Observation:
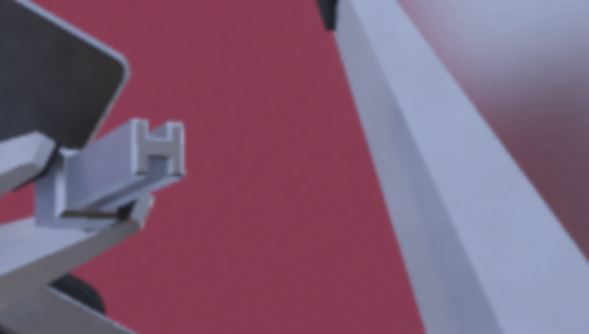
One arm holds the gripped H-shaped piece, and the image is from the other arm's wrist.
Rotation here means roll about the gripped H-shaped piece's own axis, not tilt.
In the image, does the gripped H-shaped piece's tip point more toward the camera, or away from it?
toward
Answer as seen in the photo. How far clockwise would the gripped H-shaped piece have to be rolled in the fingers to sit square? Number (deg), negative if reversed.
25.2
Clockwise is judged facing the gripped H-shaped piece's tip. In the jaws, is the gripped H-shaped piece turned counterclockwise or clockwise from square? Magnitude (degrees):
25.2° counterclockwise
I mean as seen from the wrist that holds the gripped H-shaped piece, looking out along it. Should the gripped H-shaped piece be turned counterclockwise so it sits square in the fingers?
yes
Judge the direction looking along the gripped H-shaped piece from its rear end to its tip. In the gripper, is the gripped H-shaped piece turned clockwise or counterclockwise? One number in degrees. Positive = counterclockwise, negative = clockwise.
-25.2
